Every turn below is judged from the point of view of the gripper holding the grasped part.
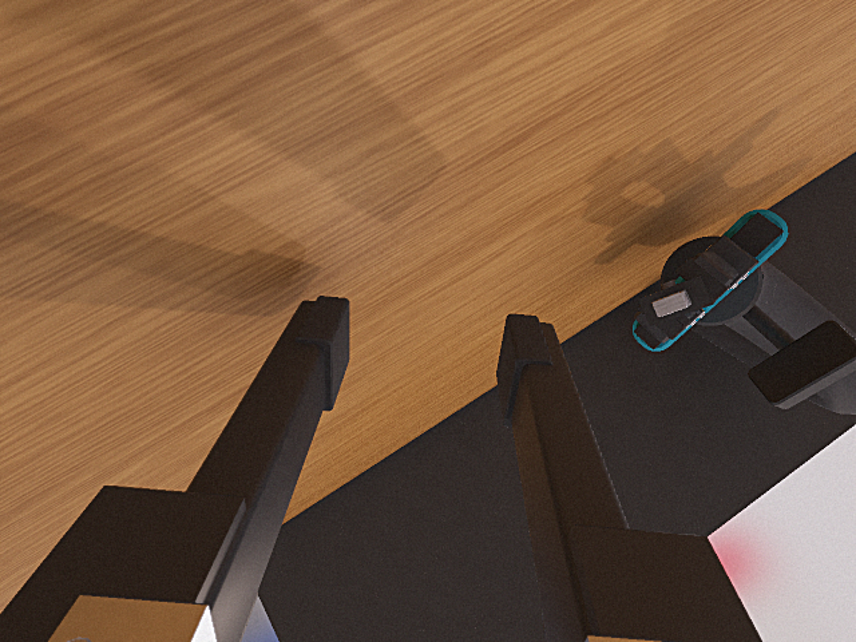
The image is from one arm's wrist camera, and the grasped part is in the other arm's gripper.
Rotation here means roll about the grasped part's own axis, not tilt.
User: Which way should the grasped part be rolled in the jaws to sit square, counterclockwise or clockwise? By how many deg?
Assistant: 24 degrees clockwise
